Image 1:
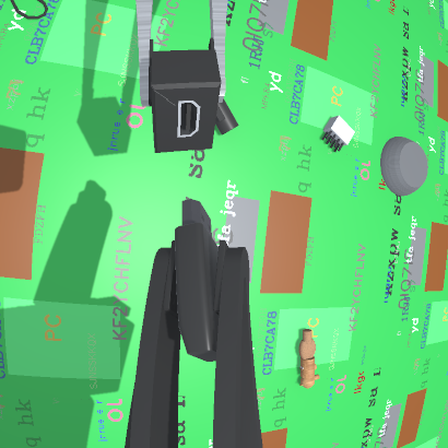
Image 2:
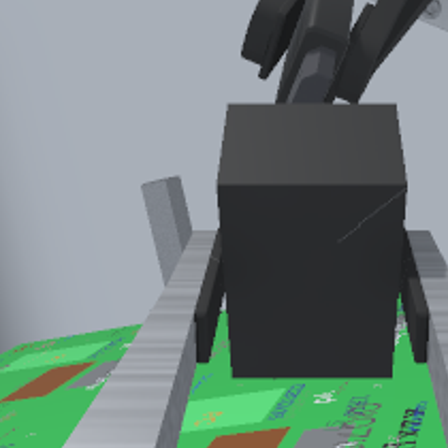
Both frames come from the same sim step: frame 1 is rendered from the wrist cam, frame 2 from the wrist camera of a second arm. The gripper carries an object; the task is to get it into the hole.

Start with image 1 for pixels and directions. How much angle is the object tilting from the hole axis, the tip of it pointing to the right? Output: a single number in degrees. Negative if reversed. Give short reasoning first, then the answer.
Tip at (198,211)
30 mm back along its center line: (204,314)
If it were straight, that would be at (216,314)
The difference has a component of 10.9 px to the left
At about 3.98 px/mm, that's 10.9 / 3.98 = 2.7 mm
Its rear end leans asin(2.7 / 30) = 5° that way, so its tip points to the right
=> 5
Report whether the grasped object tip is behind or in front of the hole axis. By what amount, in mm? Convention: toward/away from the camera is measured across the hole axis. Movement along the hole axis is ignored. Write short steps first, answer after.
Image 1: tip at (198,211), hole at (188,119)
Image 2: tip at (304,108), hole at (302,192)
Let g be the gap along the axis, d the offset away from image 1's camera, and s the offset to the right in image 1
s ≈ -0.5 mm
In image 1 it looks 25.9 mm out along the axis: 0.71 g + 0.7 d = 25.9
In image 2 it looks 13.8 mm out along the axis: 0.59 g - 0.81 d + 0.07 s = 13.8
Solving: g = 31.0 mm, d = 5.5 mm
=> Behind, 5.5 mm
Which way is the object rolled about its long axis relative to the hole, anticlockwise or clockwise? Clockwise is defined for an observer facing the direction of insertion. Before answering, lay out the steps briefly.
Across its tip, its midline runs from (190,213) to (205,210)
Matched to the hole, that would run from (190,211) to (205,211)
So it's rolled about 21° anticlockwise
=> Anticlockwise
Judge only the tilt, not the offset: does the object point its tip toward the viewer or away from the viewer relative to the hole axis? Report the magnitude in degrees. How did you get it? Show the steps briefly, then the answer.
Tip at (198,211)
30 mm back along its center line: (204,314)
If it were straight, that would be at (216,314)
The difference has a component of 1.5 px toward the viewer
At about 0.97 px/mm, that's 1.5 / 0.97 = 1.5 mm
Its rear end leans asin(1.5 / 30) = 3° that way, so its tip points away from the viewer
=> Away, 3 degrees
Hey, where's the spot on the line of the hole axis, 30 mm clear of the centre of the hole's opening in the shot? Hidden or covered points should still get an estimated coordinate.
(198,198)
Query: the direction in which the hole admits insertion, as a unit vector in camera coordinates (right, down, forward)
[-0.27, -0.88, 0.40]
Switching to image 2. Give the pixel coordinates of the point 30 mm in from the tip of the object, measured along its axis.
(320,20)
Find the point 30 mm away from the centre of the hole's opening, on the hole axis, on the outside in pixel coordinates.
(304,82)
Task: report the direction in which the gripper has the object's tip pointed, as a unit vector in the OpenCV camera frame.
[-0.10, 0.66, -0.75]
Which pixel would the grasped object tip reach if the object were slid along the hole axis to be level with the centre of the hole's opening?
(302,224)
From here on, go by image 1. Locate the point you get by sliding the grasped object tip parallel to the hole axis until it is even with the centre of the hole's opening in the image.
(188,130)
